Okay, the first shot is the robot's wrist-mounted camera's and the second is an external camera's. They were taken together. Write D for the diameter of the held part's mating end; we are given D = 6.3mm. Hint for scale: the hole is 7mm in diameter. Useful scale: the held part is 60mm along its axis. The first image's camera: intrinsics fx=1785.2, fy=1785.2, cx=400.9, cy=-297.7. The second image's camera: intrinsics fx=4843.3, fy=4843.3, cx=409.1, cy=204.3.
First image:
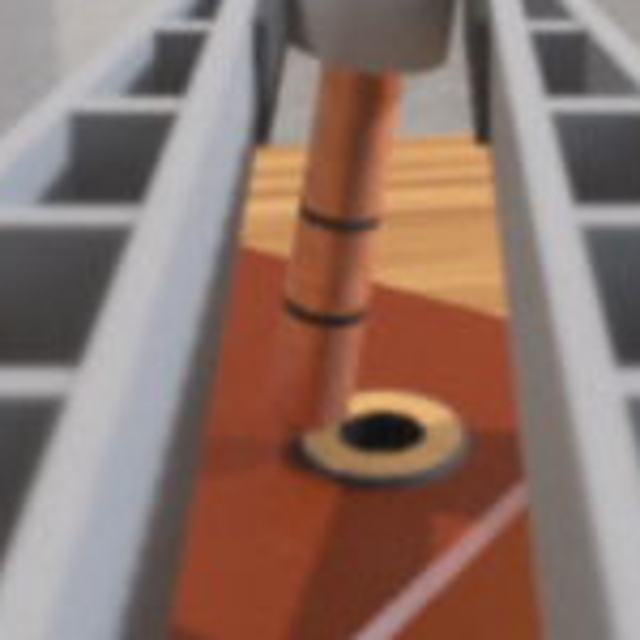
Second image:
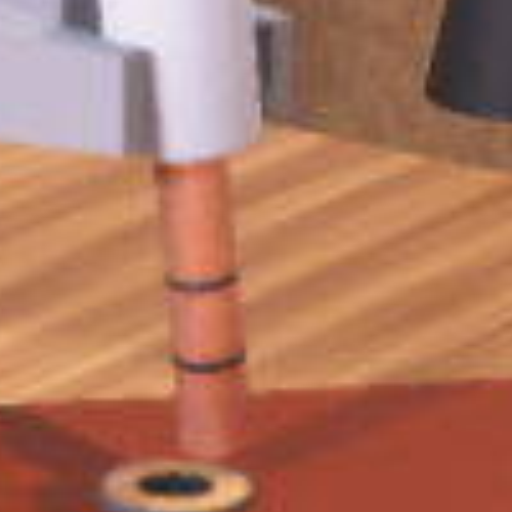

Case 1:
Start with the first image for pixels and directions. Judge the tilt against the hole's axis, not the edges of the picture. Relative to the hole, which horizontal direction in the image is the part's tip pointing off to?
Left
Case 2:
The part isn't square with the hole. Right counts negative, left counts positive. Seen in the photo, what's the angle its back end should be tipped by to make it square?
8.9°
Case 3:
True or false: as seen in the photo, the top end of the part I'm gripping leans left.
False
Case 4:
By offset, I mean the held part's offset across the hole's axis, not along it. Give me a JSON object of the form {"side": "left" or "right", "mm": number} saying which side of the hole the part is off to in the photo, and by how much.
{"side": "left", "mm": 6}
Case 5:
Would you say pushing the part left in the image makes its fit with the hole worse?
Yes
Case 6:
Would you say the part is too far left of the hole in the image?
Yes
